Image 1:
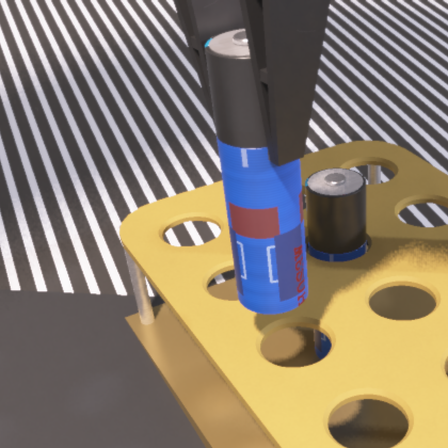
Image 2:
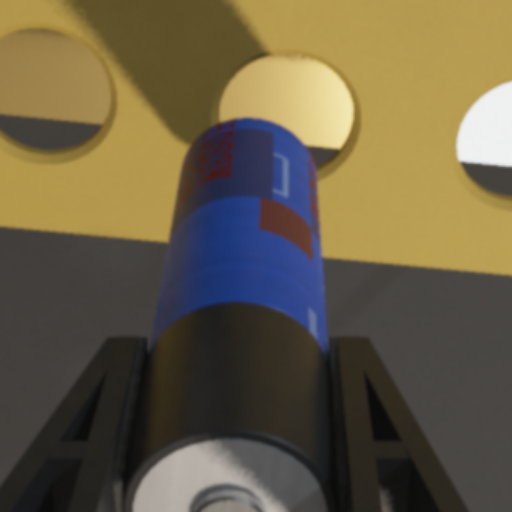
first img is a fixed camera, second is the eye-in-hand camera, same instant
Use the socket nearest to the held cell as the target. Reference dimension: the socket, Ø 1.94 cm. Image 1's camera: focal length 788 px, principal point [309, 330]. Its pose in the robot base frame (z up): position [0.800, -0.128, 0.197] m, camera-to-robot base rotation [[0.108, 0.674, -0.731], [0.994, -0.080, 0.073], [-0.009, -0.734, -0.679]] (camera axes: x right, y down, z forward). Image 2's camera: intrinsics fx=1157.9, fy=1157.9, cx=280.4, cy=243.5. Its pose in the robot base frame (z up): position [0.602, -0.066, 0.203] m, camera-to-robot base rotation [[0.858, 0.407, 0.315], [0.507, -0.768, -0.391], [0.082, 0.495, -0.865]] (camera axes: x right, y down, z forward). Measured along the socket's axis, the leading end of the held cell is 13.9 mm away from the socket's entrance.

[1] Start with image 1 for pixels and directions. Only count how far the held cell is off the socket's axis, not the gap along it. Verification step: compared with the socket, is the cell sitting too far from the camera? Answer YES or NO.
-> YES

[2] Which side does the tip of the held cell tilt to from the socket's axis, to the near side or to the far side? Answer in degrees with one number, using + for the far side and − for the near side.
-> 0

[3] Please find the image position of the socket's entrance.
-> [295, 341]

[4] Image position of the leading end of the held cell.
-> [273, 293]

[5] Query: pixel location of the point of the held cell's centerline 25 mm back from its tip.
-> [264, 209]

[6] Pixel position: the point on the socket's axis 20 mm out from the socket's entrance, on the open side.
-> [290, 279]

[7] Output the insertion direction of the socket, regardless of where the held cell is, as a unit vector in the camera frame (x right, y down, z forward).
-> [0.05, 0.78, 0.62]

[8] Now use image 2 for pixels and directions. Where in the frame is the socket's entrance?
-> [286, 121]

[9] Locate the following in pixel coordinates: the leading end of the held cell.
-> [248, 179]

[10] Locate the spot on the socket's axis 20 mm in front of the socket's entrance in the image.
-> [286, 182]

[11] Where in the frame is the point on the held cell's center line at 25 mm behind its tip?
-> [243, 275]

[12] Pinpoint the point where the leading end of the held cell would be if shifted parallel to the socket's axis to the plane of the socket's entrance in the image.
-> [251, 136]

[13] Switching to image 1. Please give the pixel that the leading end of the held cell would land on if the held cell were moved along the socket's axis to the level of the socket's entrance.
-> [277, 335]
